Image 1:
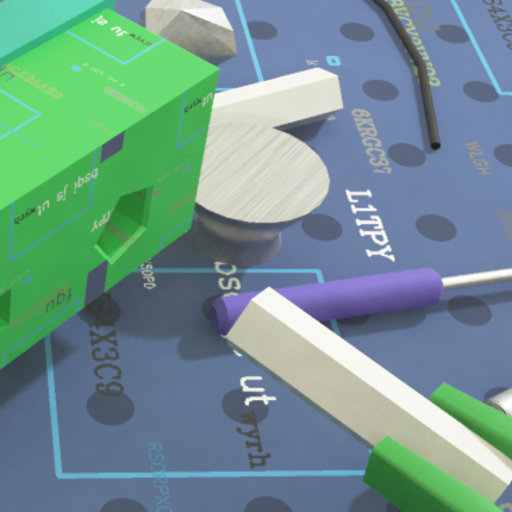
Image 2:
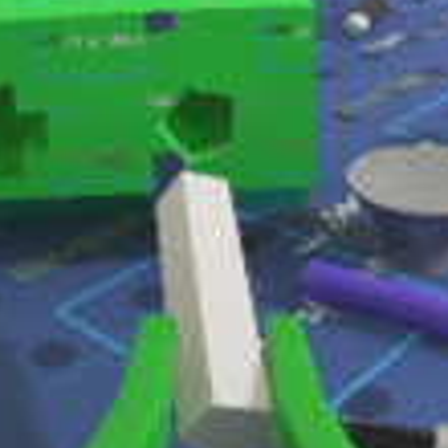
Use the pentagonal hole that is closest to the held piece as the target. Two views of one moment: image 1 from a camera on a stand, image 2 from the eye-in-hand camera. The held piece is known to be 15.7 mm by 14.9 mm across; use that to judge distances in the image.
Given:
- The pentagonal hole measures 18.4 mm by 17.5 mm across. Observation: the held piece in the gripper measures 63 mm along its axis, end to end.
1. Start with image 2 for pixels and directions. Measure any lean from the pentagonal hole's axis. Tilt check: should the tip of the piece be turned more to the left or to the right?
right
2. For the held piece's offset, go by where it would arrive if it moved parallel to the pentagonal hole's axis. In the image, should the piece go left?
No
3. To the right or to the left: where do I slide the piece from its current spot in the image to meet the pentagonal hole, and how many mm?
To the right, 1 mm
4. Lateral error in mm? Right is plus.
-1 mm
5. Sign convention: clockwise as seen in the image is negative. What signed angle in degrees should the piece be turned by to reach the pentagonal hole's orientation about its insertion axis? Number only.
2
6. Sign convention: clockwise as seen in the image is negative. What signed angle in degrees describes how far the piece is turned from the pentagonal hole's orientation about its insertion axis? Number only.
-2
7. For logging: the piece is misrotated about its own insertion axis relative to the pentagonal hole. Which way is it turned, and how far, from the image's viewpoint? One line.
clockwise 2 degrees
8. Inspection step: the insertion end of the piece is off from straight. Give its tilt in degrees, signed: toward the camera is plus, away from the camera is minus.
10°
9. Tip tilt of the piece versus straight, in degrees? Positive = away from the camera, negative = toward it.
-10°
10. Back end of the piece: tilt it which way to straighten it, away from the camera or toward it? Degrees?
Toward the camera, 10°
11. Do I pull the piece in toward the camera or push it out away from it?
Pull it in toward the camera, 3 mm.
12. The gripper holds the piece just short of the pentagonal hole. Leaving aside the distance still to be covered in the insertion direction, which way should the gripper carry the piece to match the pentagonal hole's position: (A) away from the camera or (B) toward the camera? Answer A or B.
B
